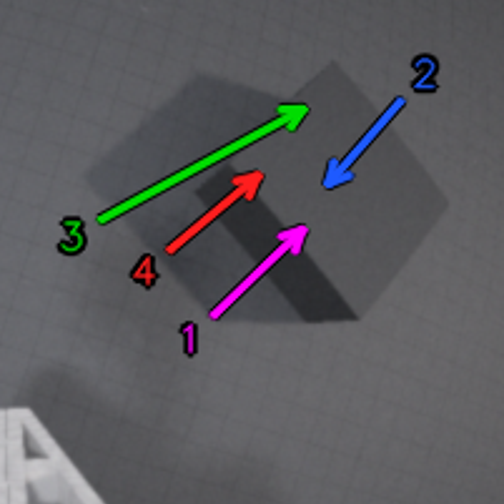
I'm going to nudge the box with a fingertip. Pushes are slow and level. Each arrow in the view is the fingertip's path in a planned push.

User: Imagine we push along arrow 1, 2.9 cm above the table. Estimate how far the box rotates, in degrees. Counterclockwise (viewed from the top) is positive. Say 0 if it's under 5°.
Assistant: 0
